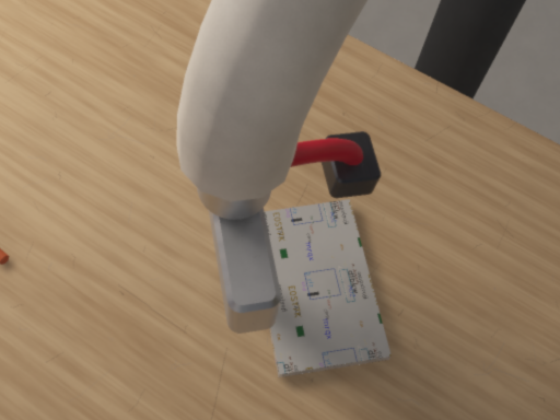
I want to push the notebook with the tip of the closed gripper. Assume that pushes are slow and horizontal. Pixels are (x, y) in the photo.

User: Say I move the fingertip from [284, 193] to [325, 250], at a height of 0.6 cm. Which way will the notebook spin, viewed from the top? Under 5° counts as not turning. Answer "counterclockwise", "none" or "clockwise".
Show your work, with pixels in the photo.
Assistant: In the photo, it goes mostly down.
The center of mass is at [315, 284].
The push's line passes right of the center of mass.
Pushing down, right of the center of mass, turns it clockwise.
Answer: clockwise
